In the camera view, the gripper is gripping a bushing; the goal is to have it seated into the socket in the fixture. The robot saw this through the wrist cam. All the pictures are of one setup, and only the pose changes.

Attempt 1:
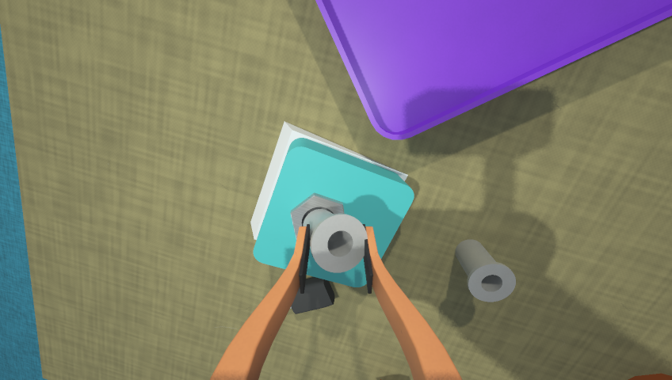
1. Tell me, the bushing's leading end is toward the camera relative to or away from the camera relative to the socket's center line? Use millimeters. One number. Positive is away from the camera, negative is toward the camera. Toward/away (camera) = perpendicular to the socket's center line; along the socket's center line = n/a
0.0

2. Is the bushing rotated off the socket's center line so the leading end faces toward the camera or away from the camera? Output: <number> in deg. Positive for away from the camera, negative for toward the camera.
16
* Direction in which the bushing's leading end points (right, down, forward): [-0.31, -0.09, 0.95]

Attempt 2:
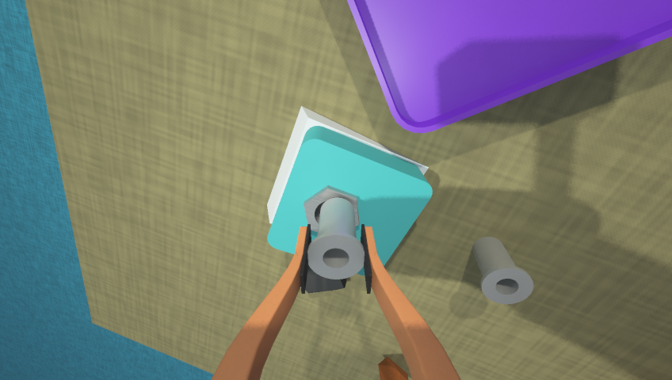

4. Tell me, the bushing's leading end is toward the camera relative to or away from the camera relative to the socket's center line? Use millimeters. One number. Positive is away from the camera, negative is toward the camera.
-2.8

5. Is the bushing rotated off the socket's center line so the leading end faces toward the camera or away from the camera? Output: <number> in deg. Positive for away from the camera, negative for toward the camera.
0
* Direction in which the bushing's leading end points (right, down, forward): [0.02, -0.48, 0.88]

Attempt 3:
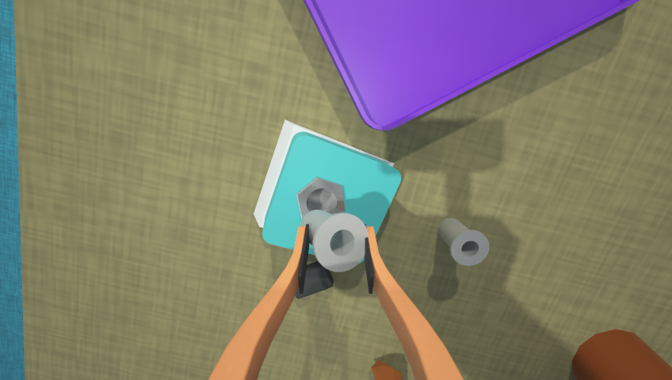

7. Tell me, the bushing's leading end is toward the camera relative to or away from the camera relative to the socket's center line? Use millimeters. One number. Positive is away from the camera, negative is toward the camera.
1.5

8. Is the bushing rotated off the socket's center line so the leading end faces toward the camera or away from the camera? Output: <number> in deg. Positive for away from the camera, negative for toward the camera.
10
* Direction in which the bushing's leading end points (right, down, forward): [-0.37, -0.07, 0.92]
